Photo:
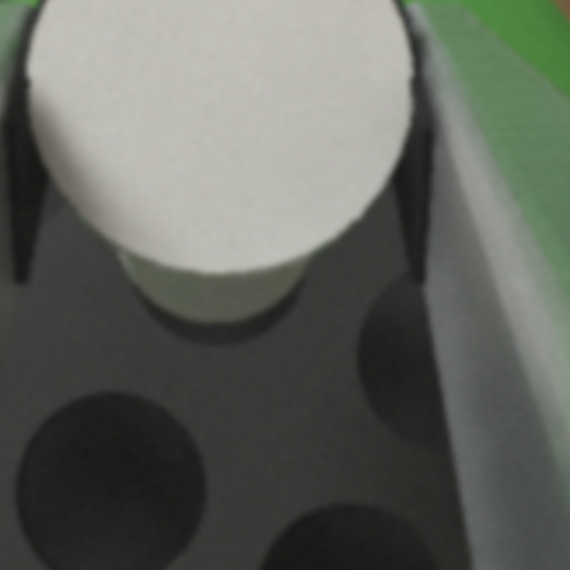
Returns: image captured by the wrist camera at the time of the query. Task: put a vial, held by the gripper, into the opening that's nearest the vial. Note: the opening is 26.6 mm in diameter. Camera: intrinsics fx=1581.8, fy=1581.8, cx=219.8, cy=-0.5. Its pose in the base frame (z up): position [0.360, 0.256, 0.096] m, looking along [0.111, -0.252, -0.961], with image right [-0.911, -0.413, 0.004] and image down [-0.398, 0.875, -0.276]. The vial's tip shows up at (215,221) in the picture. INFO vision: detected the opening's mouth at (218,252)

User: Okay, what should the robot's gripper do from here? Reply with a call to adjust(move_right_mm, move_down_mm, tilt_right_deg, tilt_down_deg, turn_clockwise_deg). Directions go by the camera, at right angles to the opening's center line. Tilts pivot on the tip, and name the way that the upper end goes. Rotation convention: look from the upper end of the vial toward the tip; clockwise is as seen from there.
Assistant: adjust(0.5, 0.3, 0, 0, 0)
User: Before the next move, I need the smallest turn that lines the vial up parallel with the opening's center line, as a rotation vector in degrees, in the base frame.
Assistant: [0, 0, 0]
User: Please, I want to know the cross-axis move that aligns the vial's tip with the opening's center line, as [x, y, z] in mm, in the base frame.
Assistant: [-0.5, 0.1, 0.0]
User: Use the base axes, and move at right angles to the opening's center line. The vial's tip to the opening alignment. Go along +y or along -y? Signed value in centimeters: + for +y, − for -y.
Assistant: 0.01
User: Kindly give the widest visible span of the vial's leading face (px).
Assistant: 180
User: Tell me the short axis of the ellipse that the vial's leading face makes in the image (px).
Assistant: 178
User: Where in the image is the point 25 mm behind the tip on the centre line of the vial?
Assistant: (216,189)
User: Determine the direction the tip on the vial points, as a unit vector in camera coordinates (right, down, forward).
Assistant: [-0.01, 0.28, 0.96]
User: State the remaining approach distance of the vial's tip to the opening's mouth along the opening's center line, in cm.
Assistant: Unclear when looking along the axis: about 2.60 to 5.00 cm. A side view would help.
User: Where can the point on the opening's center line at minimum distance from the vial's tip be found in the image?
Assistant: (219,223)
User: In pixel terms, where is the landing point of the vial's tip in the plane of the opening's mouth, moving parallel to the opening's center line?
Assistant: (215,250)
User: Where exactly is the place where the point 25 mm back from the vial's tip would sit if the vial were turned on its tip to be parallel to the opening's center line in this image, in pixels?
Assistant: (215,190)
